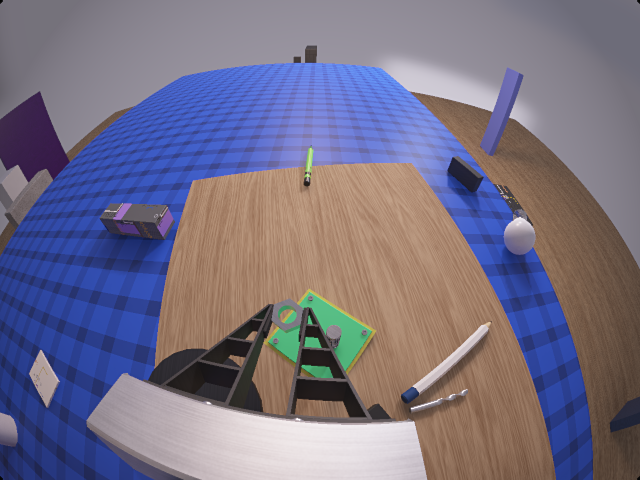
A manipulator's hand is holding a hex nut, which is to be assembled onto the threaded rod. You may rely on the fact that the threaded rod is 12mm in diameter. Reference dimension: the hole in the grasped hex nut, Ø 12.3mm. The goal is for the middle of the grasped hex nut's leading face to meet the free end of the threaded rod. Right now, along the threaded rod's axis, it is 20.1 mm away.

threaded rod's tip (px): (333,331)
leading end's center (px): (288,317)
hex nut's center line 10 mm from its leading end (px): (287,314)
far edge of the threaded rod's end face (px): (332,324)
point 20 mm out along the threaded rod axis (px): (335,324)
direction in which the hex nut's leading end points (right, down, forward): [-0.03, 0.52, 0.85]
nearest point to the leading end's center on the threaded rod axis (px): (335,324)
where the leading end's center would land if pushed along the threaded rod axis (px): (292,326)
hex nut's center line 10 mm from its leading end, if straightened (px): (286,313)

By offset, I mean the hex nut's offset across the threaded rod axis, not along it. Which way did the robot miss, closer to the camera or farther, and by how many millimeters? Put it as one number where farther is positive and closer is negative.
+9.2 mm

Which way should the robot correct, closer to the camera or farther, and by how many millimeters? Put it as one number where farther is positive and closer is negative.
-9.2 mm

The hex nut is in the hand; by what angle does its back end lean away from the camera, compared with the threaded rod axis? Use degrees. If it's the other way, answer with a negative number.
-5
